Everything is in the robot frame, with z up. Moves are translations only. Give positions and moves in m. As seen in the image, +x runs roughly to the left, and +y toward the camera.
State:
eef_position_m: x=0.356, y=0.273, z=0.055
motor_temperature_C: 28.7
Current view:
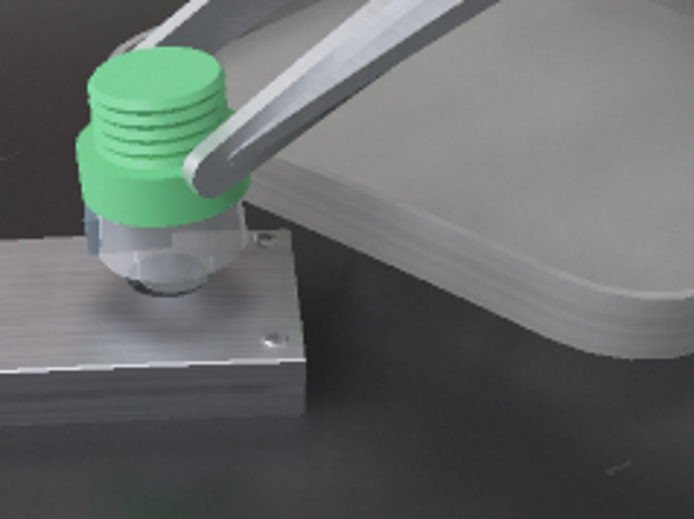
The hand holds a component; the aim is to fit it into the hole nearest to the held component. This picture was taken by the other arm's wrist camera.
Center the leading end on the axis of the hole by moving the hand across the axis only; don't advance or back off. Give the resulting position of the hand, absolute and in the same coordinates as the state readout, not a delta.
x=0.358, y=0.273, z=0.055

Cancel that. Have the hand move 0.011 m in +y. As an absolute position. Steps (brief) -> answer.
Now at x=0.356, y=0.273, z=0.055
Move by x=0.000, y=0.011, z=0.000
x: 0.356 + 0.000 = 0.356
y: 0.273 + 0.011 = 0.284
z: 0.055 + 0.000 = 0.055
Answer: x=0.356, y=0.284, z=0.055

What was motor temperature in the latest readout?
28.7 C
